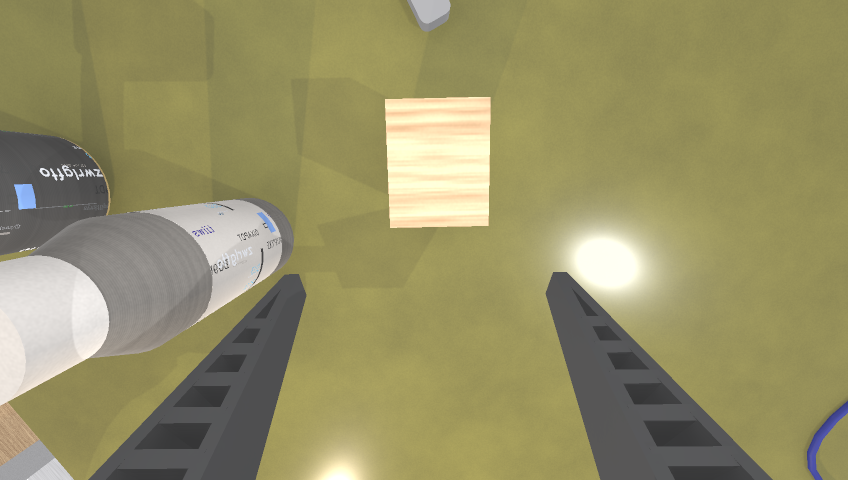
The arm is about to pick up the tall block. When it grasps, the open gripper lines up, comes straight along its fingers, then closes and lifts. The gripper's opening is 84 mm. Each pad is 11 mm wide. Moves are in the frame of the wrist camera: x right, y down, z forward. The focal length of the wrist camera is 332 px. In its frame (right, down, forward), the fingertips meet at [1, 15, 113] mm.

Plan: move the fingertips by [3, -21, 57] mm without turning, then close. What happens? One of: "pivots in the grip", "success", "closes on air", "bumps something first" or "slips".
closes on air

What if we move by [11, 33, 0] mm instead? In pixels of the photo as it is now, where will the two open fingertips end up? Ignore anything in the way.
[336, 381] and [582, 380]

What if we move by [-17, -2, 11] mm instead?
[267, 274] and [492, 272]

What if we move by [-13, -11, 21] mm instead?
[289, 250] and [497, 248]

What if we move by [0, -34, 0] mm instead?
[302, 186] and [549, 184]

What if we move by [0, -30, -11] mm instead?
[290, 192] and [562, 189]

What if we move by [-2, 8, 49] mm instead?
[334, 288] and [506, 286]
